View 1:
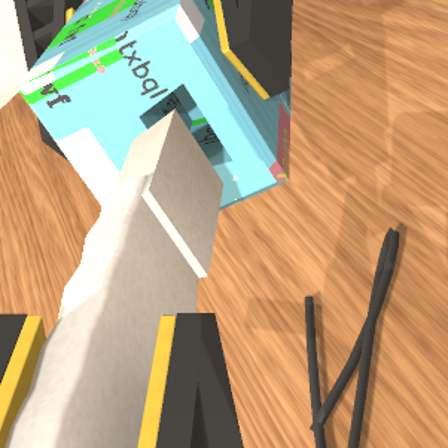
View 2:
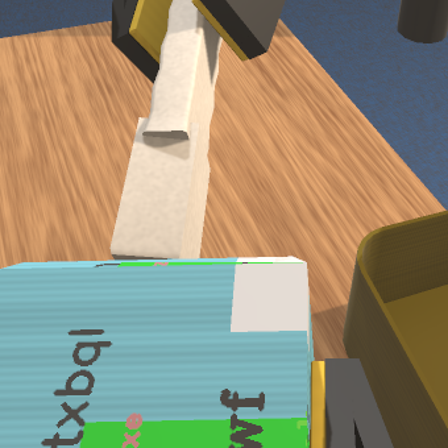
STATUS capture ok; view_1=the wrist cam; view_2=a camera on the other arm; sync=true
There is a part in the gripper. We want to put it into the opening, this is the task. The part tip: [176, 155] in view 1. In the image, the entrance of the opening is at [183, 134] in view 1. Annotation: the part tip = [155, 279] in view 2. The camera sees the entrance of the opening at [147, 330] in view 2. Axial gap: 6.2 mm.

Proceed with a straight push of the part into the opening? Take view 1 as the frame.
Yes. It's lined up and straight, so push it straight in.
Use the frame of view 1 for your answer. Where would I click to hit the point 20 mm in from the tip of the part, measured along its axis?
[150, 245]
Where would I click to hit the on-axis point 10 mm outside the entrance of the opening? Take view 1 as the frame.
[173, 171]
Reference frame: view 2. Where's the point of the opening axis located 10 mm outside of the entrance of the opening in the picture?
[160, 251]
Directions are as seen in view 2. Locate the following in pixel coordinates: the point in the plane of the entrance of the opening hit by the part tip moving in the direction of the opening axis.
[147, 329]
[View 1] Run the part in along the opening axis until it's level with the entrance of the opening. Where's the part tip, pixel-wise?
[182, 133]
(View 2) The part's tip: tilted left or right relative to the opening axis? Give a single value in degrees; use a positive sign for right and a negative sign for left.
0
